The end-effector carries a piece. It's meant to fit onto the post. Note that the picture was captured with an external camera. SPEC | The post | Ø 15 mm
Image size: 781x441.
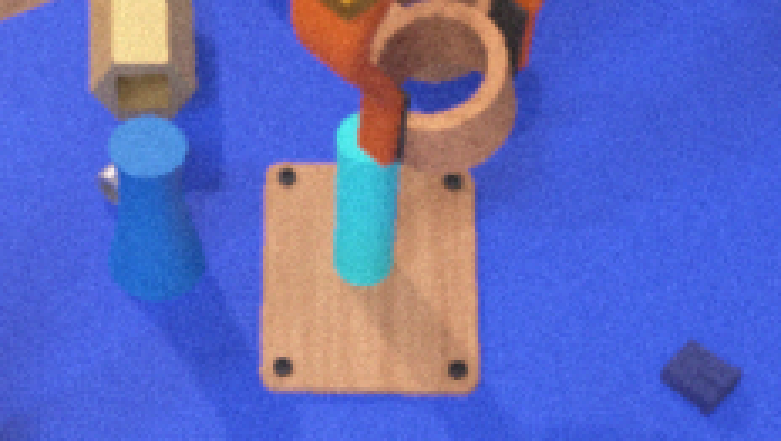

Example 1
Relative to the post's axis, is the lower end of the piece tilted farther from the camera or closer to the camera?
Farther
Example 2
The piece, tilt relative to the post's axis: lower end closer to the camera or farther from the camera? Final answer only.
Farther
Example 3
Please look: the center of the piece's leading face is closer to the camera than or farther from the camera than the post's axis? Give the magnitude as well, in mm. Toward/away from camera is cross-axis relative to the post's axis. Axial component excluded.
Farther, 3.8 mm
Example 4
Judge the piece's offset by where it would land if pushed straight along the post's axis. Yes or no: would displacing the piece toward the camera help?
Yes
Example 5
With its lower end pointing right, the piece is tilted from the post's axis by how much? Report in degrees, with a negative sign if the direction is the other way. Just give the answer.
+11
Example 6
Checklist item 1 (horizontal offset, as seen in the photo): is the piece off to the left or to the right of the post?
Right
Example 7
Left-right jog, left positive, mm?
16.9 mm
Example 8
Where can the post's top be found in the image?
[369, 137]
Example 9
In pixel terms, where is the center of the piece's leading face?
[445, 110]
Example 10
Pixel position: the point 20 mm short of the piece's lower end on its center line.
[432, 64]
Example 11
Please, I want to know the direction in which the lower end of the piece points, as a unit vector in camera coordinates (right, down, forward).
[0.12, 0.35, 0.93]
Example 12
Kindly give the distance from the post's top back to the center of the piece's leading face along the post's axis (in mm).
7.0 mm
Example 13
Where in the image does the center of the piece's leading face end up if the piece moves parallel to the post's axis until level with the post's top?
[443, 130]
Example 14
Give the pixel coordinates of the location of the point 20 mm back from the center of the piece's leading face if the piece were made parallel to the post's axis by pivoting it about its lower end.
[450, 52]
